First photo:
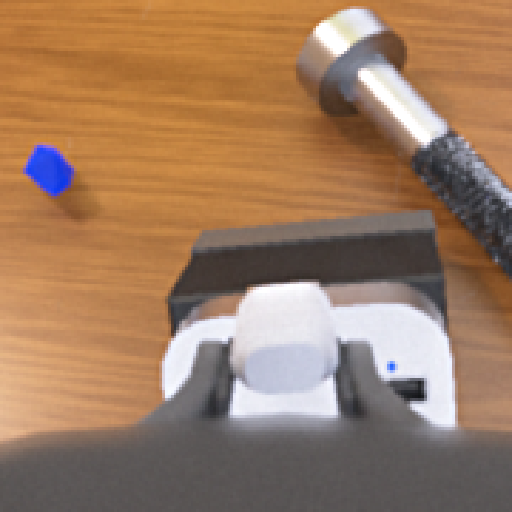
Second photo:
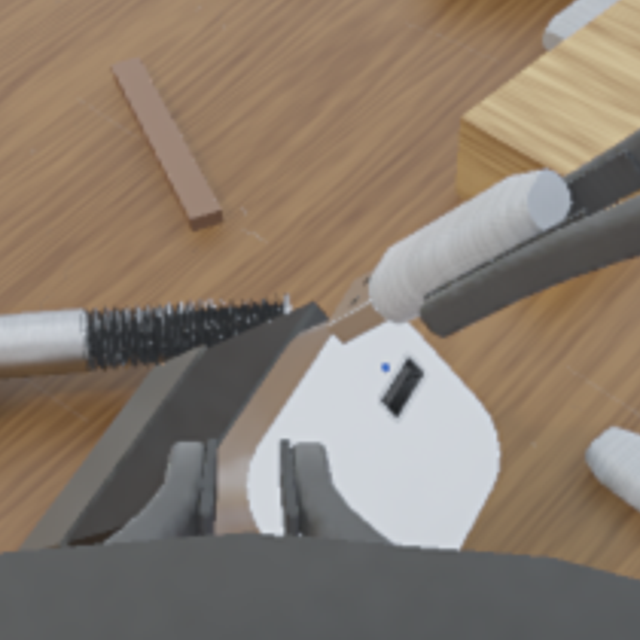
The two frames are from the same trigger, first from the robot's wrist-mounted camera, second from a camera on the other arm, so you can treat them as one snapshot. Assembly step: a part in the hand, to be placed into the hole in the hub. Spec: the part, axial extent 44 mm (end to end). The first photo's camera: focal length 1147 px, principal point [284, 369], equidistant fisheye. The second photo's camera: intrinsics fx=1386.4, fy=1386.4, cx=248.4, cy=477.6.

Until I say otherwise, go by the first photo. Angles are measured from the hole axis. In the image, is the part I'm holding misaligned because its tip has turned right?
No
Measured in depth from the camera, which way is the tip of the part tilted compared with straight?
Away from the camera
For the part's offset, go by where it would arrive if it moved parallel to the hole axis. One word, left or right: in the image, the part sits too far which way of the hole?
left
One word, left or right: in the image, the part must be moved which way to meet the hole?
right
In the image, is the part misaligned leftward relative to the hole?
Yes
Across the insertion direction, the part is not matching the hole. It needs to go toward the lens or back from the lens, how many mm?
Back from the lens, 24 mm.
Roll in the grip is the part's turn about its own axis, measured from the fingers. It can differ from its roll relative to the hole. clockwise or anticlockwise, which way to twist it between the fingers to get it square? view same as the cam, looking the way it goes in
clockwise
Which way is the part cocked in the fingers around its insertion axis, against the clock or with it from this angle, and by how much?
Against the clock, 6°
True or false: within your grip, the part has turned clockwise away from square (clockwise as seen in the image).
False
